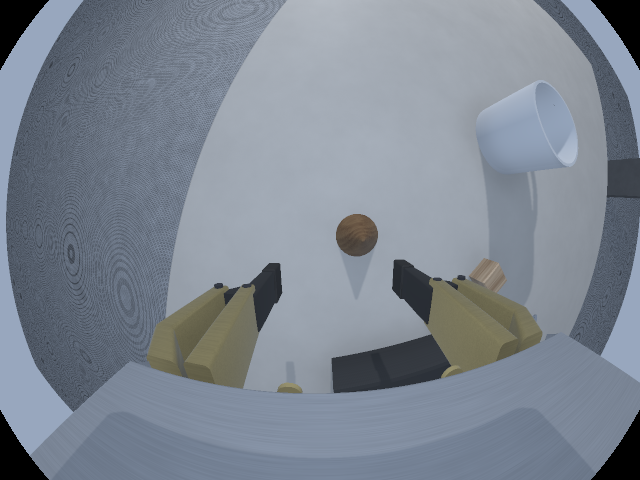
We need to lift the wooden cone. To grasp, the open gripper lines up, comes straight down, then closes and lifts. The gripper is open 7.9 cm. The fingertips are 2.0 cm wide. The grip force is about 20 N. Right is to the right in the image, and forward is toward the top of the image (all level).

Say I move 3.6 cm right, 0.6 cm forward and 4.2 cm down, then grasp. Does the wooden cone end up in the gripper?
No.

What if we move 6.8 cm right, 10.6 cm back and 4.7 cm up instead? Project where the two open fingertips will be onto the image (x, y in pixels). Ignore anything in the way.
(375, 428) and (466, 406)

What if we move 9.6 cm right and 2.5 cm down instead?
(402, 268) and (475, 263)

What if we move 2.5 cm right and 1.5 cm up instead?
(316, 286) and (432, 280)

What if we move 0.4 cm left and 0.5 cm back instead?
(275, 284) and (386, 281)
